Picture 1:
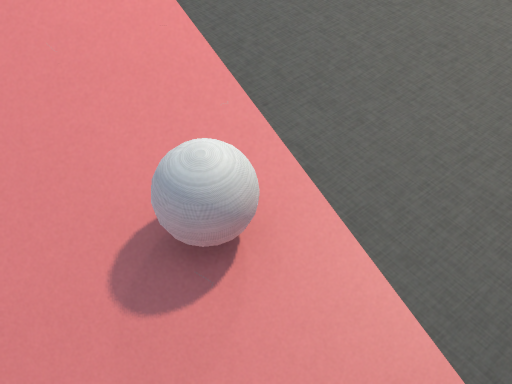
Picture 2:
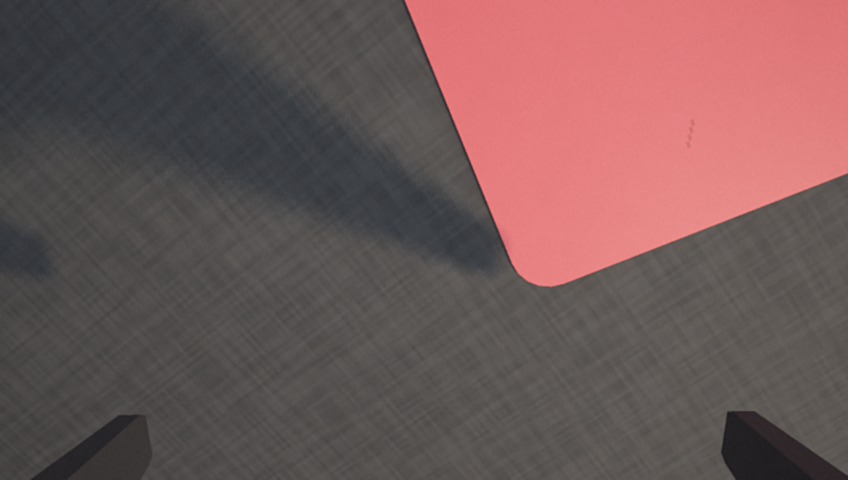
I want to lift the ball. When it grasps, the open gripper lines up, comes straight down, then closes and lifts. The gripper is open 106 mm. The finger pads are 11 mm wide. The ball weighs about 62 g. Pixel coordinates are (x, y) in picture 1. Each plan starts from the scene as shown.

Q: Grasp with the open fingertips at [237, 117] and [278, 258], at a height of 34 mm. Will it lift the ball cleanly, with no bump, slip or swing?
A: No

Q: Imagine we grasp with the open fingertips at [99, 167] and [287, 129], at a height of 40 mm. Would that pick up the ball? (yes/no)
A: no

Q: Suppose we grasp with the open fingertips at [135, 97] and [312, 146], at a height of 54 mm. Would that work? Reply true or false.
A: false

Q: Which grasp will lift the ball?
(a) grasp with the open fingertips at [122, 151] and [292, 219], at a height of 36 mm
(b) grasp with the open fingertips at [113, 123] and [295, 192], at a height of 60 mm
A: (a)

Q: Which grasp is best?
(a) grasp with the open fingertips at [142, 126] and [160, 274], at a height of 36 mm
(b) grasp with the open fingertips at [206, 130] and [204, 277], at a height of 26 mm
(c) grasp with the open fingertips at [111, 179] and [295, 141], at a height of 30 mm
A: (b)
